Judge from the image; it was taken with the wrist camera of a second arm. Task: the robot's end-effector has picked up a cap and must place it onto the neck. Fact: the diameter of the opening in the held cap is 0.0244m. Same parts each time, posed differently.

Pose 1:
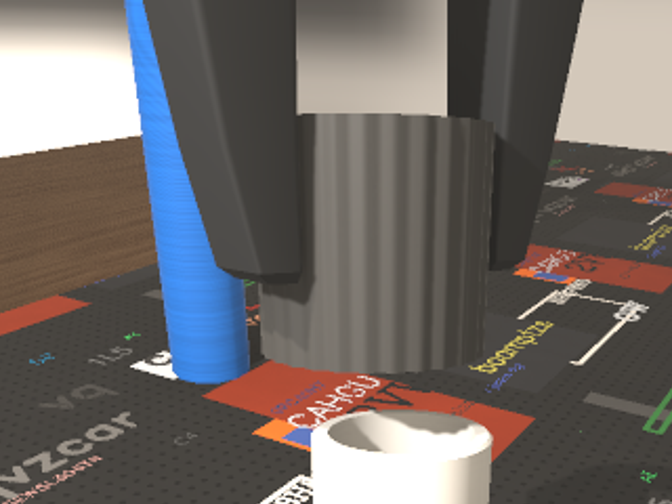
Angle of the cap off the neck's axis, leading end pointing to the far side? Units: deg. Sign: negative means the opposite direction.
0
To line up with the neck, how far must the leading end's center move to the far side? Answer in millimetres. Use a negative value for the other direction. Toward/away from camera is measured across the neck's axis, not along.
-4.6
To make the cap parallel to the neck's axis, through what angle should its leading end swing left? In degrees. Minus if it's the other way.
0
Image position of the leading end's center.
(373, 350)

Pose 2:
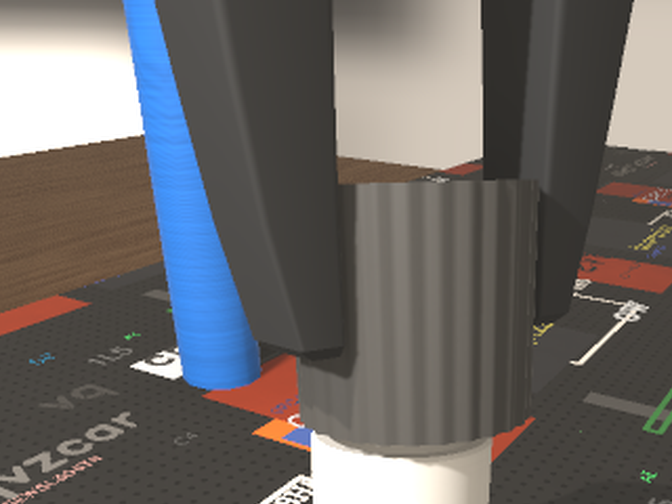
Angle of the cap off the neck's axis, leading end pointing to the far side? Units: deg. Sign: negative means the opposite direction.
0
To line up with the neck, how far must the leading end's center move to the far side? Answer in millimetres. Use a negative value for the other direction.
2.3
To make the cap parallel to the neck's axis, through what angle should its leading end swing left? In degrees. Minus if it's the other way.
2
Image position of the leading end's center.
(414, 412)

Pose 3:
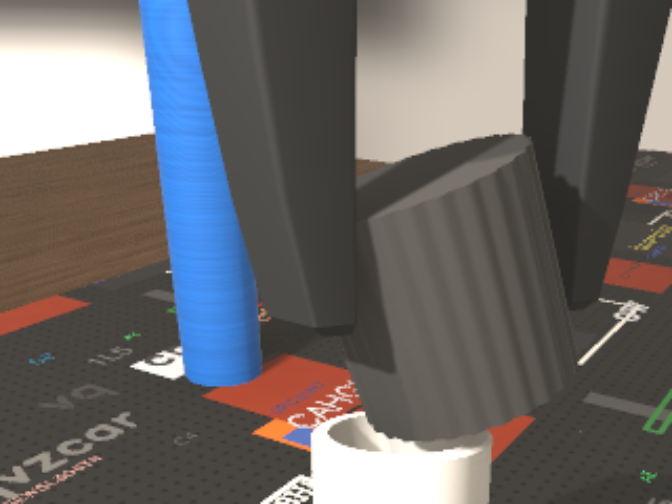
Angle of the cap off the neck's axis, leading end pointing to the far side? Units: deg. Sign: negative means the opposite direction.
12
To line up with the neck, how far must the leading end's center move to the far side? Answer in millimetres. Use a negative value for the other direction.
-4.9
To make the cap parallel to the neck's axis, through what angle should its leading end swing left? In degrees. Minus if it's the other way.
18
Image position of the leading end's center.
(469, 383)

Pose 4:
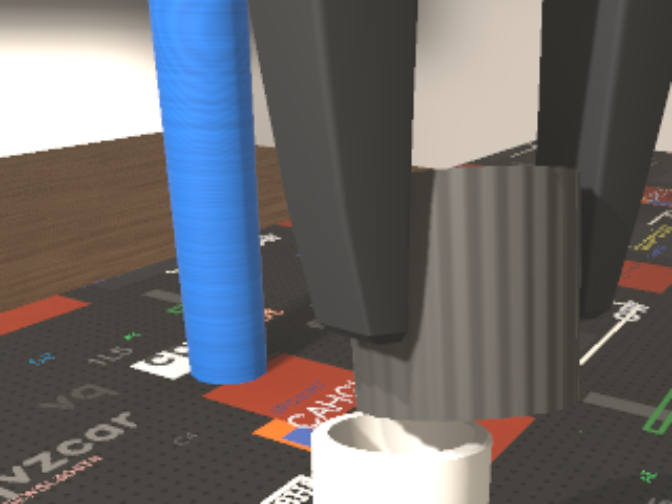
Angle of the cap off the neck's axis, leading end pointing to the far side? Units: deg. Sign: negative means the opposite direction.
-6
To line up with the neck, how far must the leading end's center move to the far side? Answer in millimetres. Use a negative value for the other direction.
-2.4
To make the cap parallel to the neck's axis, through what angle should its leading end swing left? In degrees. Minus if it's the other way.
4
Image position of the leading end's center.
(466, 402)

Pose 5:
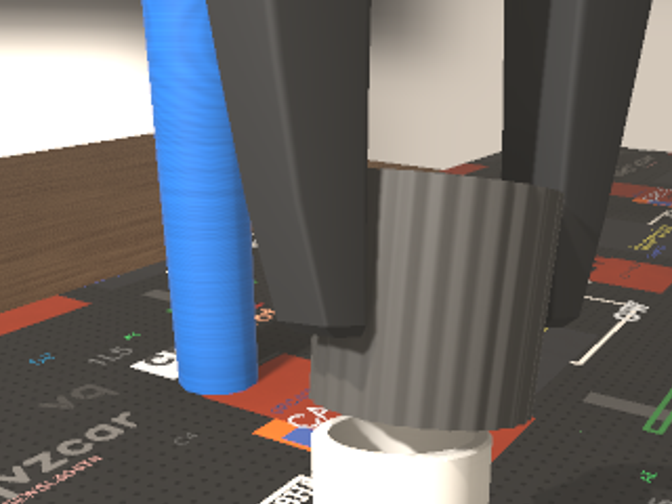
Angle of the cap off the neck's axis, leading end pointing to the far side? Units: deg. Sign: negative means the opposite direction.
-3
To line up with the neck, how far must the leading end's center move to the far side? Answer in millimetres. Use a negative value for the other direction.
-1.2
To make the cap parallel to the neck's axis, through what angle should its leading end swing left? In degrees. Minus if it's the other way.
-5
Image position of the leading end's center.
(420, 404)

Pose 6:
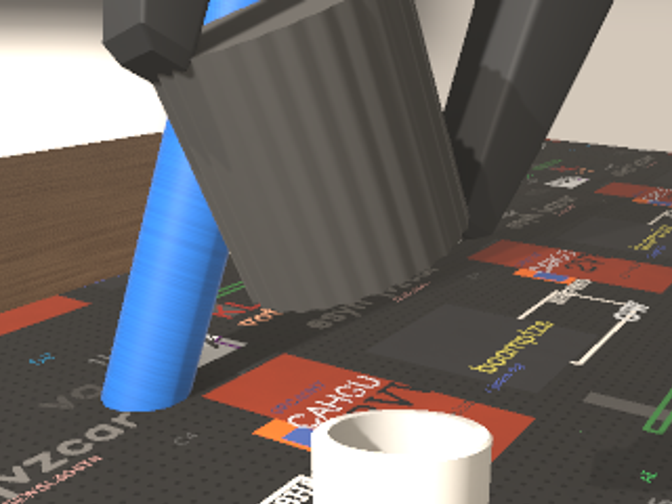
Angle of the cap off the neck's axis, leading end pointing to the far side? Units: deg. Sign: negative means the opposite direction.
18
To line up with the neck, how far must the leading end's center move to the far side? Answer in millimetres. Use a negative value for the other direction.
-3.8
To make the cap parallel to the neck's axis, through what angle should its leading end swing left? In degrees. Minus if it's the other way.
18
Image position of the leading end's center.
(356, 251)

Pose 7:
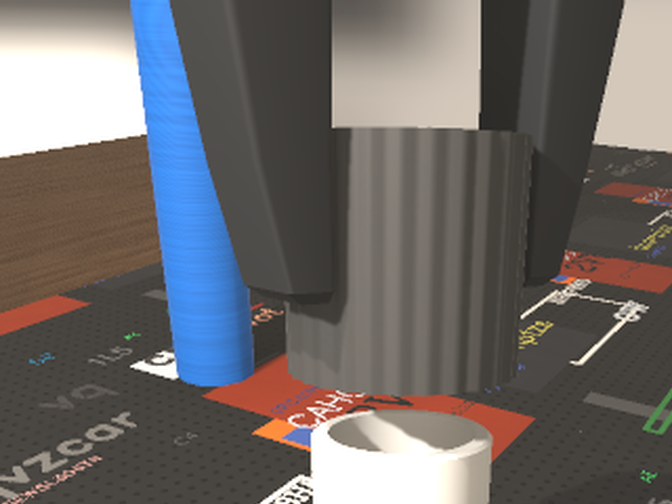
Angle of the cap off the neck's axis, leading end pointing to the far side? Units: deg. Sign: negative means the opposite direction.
0
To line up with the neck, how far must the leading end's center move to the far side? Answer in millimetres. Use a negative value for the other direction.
0.0
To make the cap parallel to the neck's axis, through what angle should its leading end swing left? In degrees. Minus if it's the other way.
0
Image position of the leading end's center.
(402, 369)

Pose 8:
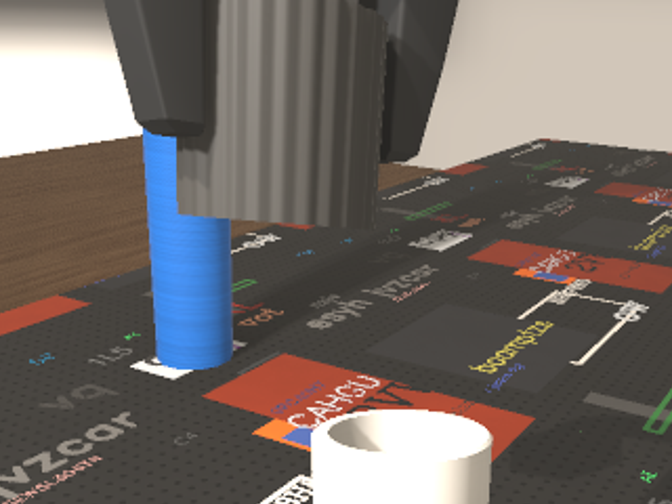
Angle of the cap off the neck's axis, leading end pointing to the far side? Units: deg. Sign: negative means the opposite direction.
-2
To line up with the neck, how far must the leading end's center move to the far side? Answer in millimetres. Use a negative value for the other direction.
-27.1
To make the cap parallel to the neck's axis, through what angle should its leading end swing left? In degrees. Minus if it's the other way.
-4
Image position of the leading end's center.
(278, 222)
